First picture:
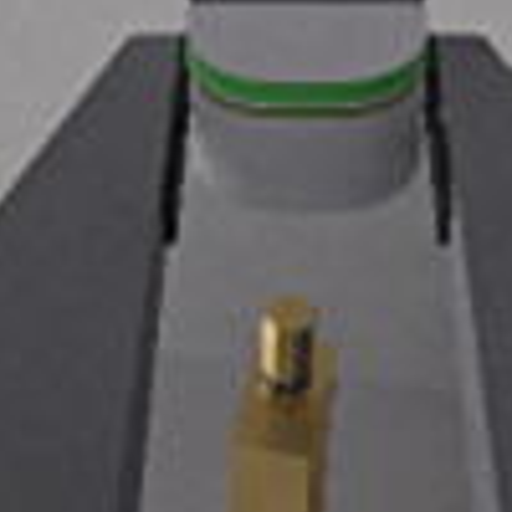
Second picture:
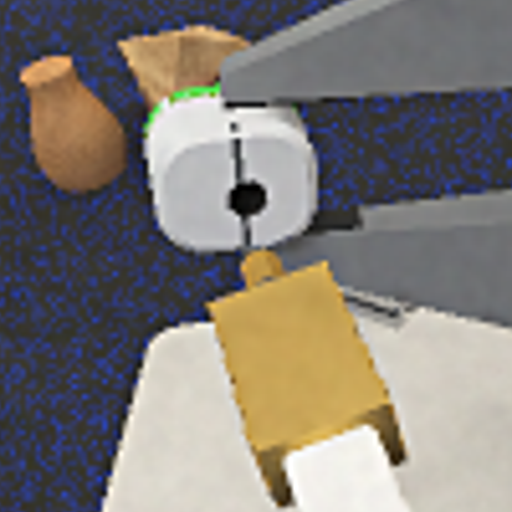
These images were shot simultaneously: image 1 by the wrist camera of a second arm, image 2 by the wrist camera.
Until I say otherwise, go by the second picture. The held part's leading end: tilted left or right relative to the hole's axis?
Left
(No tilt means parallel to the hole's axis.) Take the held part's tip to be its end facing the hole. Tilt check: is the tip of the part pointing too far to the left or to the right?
left
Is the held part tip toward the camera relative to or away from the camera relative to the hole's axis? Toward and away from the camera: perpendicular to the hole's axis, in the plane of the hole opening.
Toward
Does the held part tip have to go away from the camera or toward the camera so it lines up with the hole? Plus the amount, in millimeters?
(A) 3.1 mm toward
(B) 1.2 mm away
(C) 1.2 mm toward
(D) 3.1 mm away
D
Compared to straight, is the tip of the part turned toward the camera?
No
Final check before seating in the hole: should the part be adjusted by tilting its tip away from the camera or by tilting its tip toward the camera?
It should be adjusted by tilting its tip 2° toward the camera.
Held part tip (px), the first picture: [291, 312]
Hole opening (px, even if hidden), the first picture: [317, 141]
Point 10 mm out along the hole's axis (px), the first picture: [317, 213]
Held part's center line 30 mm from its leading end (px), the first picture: [281, 484]
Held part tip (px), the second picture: [261, 267]
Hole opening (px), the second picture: [247, 198]
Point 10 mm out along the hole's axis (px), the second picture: [256, 228]
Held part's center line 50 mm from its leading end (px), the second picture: [339, 471]
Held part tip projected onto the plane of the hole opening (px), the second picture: [237, 183]
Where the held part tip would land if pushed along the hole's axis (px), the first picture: [289, 132]
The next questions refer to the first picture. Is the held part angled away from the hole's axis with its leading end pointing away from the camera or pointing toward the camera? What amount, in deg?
Away, 2°
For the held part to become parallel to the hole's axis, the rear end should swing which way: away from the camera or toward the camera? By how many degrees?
Away, 2°
